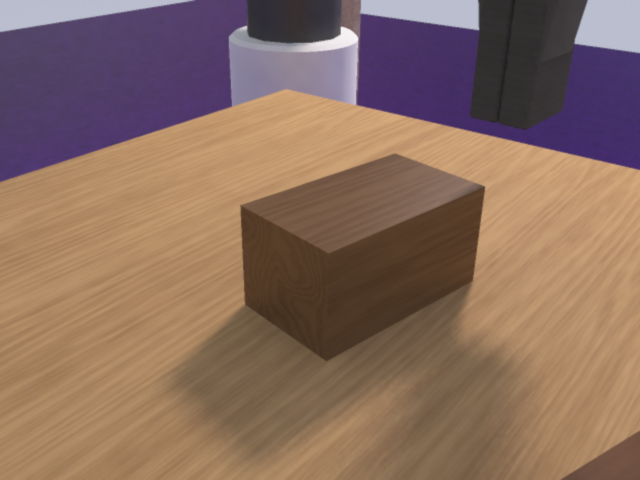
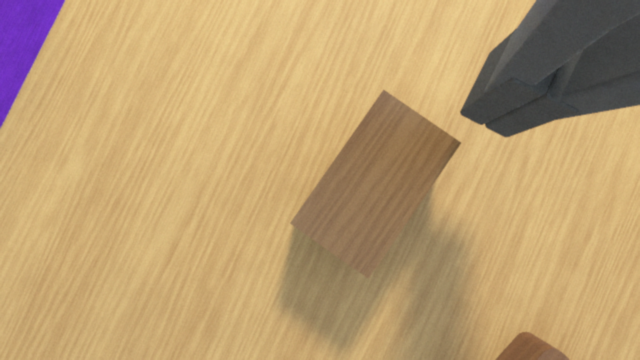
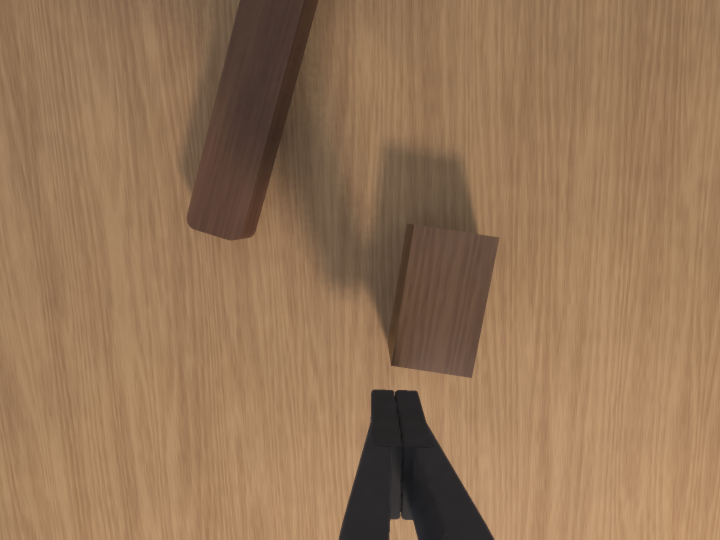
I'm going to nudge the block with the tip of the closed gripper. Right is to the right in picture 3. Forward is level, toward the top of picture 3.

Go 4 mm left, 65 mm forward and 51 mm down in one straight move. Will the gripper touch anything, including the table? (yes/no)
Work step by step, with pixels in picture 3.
Path of the gripper's tip: (393, 419) to (380, 252)
Height above the table: 53 mm to 2 mm
After 32 mm, a finger hits the block at (408, 320).
Answer: yes
